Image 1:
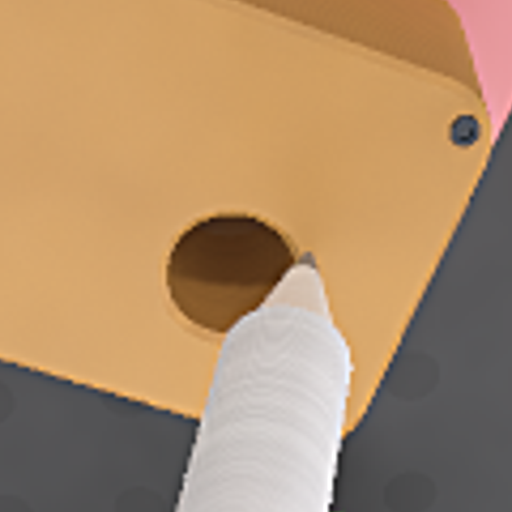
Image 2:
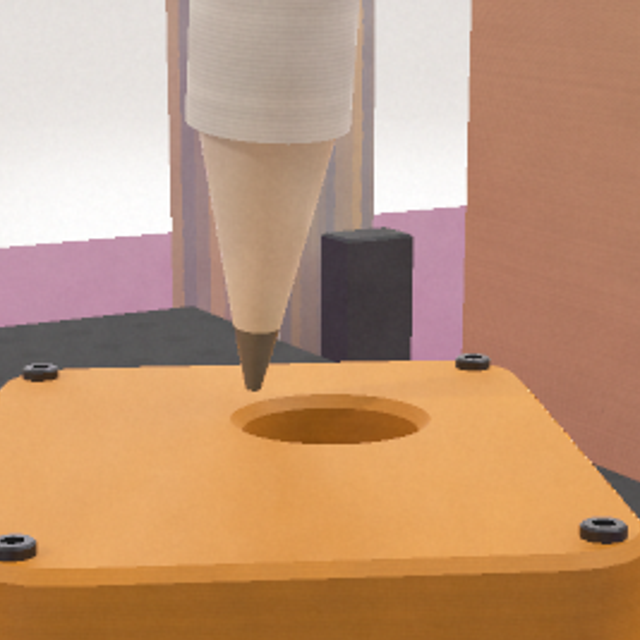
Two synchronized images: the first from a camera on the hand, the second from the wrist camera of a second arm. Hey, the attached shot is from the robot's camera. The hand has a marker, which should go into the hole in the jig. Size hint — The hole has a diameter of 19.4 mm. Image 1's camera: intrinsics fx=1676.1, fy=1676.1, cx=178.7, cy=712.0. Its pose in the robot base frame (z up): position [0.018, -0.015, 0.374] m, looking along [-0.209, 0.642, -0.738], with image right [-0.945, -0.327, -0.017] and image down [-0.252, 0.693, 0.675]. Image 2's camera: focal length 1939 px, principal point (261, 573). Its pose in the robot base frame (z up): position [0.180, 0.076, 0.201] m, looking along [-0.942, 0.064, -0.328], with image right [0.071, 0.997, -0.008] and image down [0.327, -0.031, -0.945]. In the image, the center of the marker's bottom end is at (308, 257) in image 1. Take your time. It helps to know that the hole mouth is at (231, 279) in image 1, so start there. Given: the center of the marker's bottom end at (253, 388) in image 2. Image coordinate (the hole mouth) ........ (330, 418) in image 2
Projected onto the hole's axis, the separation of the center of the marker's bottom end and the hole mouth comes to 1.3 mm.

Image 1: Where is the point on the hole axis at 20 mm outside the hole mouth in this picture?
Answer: (231, 349)
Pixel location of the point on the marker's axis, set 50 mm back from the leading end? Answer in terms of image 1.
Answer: (267, 447)
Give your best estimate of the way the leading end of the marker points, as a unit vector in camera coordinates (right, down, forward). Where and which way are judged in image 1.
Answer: [0.16, -0.67, 0.72]
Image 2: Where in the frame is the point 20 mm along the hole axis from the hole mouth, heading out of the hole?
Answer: (331, 235)
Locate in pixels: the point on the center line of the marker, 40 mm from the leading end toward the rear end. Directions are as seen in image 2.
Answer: (273, 30)
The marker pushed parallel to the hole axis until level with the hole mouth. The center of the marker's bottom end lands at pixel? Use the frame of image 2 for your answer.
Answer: (253, 399)
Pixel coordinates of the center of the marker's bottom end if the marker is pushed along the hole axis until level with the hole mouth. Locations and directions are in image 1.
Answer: (308, 252)
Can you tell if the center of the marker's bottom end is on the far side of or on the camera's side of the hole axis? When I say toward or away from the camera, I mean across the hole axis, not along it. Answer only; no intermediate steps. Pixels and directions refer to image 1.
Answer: camera's side
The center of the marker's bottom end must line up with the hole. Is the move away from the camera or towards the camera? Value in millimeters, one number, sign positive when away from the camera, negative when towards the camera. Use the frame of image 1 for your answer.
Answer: 3.5
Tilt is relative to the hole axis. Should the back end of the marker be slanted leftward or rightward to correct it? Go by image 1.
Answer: It should be slanted rightward.
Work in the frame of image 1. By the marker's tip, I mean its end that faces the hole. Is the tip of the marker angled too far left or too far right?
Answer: Too far right
